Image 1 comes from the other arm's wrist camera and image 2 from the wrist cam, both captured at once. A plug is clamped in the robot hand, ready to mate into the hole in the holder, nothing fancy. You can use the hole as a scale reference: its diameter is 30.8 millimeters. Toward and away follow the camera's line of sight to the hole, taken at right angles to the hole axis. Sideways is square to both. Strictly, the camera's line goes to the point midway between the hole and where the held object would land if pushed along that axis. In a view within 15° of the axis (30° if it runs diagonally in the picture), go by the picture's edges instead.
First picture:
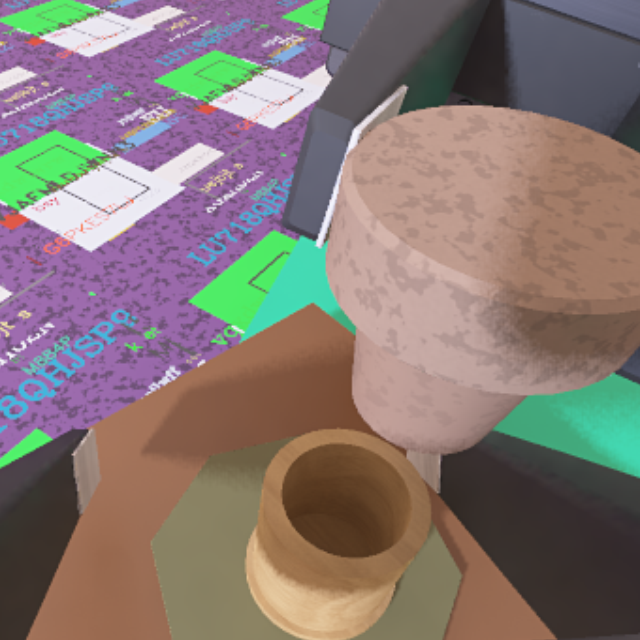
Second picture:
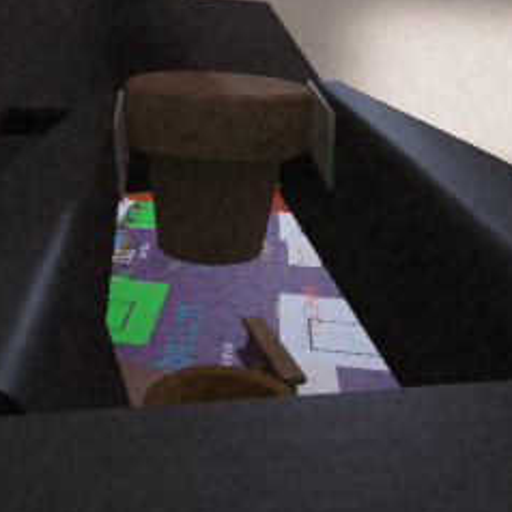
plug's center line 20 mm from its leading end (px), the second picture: (214,163)
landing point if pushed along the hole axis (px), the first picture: (369,507)
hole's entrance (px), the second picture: (223,406)
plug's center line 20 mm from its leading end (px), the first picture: (463,308)
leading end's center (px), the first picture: (421,395)
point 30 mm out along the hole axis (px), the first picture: (376,420)
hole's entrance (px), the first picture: (346,496)
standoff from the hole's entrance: 41 mm
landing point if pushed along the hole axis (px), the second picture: (200,405)
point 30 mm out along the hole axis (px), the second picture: (231,290)

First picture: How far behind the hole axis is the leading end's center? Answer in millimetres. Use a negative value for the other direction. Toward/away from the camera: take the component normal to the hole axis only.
0
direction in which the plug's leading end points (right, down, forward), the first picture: [-0.04, 0.58, 0.81]
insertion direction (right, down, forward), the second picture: [-0.05, 0.99, 0.15]
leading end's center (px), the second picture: (209,245)
